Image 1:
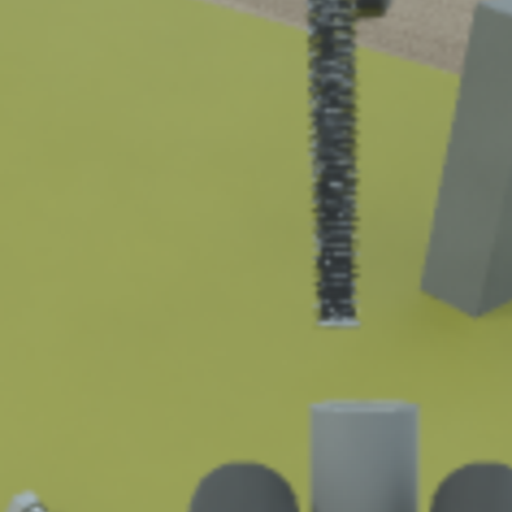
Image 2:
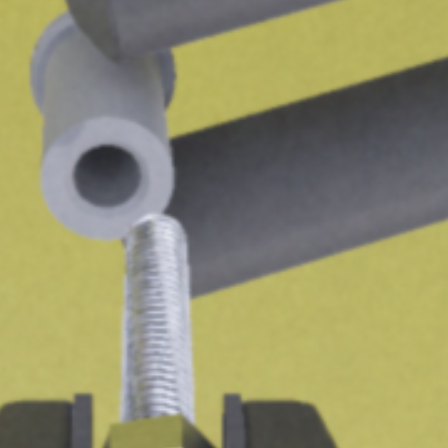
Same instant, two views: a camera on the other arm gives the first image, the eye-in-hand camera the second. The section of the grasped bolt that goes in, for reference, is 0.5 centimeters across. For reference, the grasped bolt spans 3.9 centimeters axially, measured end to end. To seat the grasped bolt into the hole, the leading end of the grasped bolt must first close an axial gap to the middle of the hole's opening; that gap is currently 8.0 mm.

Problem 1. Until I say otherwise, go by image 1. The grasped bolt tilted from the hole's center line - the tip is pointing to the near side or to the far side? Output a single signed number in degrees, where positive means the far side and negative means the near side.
-2
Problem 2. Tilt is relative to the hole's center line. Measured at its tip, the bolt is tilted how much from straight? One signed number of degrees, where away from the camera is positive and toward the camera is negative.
-2°
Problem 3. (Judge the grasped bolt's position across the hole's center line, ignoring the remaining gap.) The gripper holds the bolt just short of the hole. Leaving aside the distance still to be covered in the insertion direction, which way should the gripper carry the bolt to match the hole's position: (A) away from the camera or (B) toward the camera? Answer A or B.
A
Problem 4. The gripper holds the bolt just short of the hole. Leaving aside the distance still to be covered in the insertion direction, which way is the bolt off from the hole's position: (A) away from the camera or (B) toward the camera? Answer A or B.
B
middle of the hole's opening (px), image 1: (364, 406)
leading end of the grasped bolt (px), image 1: (336, 327)
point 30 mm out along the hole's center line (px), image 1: (364, 98)
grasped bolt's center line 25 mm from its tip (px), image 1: (332, 61)
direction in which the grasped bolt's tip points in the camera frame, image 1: [0.01, 0.99, 0.13]
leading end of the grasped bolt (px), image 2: (156, 239)
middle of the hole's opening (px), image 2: (107, 179)
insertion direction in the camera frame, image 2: [-0.04, -0.41, 0.91]
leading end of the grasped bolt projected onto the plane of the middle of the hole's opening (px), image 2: (152, 200)
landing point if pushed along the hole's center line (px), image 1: (337, 409)
